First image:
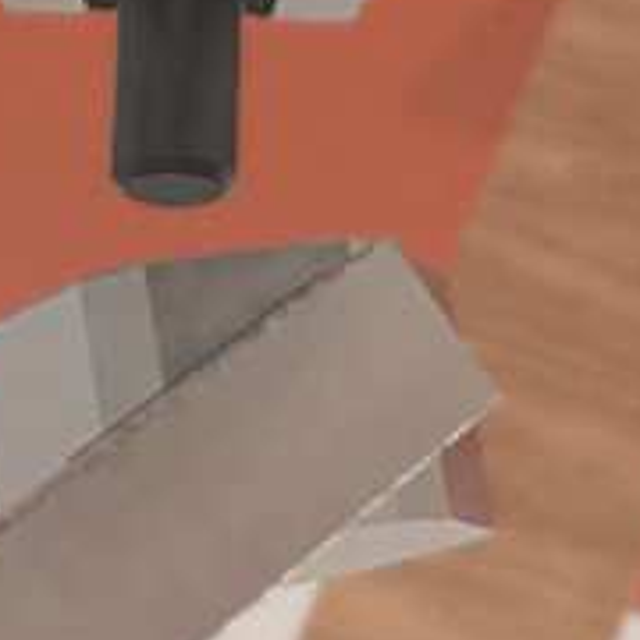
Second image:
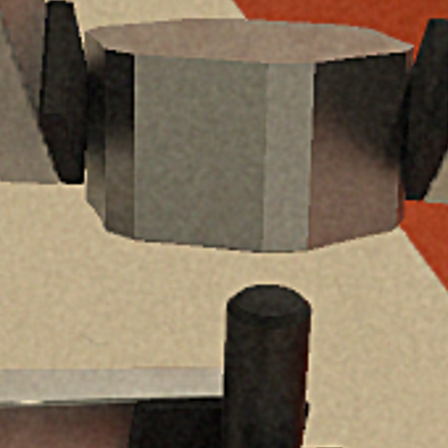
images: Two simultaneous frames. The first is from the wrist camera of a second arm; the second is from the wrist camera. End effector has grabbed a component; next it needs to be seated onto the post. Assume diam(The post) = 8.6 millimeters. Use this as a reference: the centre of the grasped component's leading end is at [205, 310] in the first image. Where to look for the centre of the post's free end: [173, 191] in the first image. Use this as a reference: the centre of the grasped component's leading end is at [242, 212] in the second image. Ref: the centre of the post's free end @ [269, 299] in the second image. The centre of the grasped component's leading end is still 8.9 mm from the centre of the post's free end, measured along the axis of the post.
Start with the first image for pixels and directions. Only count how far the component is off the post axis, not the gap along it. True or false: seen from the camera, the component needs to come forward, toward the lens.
False
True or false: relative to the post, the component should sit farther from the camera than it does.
True
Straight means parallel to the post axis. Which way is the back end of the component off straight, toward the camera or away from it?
Away from the camera, by 4°.
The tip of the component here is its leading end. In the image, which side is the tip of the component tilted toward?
Left
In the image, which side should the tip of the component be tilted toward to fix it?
Right
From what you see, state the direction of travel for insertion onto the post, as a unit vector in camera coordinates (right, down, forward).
[0.04, -0.95, 0.32]
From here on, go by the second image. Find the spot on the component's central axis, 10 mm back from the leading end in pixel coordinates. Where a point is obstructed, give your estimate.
[245, 109]
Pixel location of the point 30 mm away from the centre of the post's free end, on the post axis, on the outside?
[285, 6]
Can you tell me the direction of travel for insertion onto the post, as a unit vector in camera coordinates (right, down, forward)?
[-0.04, 0.86, 0.50]
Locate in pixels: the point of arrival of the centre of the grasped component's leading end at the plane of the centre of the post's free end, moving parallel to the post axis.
[238, 292]
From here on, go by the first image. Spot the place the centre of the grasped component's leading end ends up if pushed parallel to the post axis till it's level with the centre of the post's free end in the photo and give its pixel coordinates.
[209, 180]
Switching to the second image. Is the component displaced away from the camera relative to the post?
Yes
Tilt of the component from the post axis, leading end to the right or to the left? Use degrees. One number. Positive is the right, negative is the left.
1
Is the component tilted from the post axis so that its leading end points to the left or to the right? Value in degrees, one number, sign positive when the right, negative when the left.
1
